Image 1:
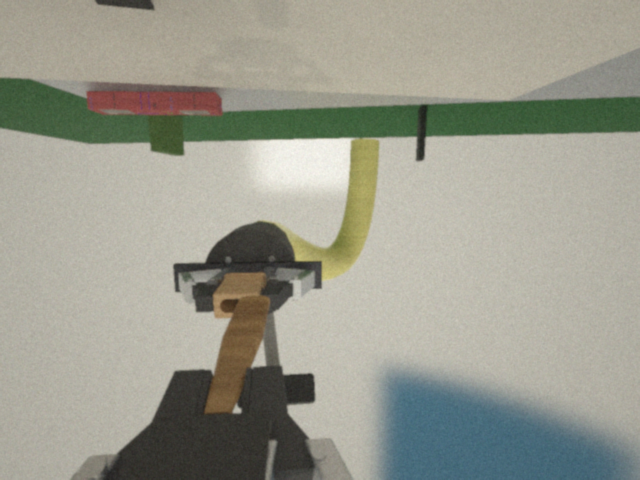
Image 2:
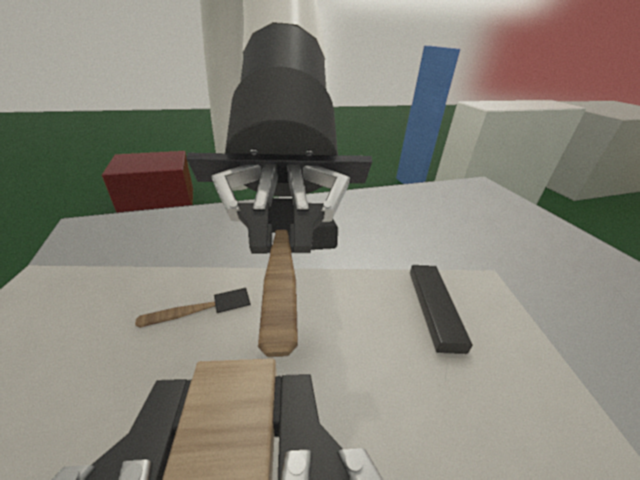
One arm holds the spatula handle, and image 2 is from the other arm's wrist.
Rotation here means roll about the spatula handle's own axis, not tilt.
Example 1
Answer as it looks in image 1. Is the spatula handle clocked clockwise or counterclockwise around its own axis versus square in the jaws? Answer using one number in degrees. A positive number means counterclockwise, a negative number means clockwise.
0
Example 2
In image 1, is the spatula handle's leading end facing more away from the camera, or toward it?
Away
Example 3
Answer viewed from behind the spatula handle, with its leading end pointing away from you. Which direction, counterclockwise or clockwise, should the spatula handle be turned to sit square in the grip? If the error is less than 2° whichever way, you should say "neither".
neither
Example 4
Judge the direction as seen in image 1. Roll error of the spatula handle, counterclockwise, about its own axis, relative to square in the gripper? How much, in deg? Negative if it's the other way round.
0
